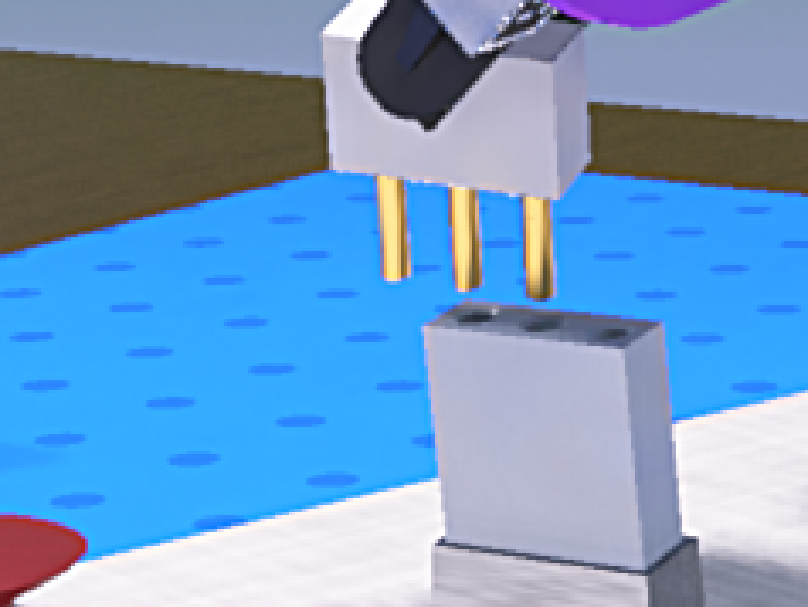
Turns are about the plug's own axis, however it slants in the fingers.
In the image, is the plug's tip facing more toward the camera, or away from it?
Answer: Away
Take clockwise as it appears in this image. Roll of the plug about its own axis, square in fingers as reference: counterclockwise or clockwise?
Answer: Counterclockwise
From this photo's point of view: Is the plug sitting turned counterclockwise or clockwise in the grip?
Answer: Counterclockwise
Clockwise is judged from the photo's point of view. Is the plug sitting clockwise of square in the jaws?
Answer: No
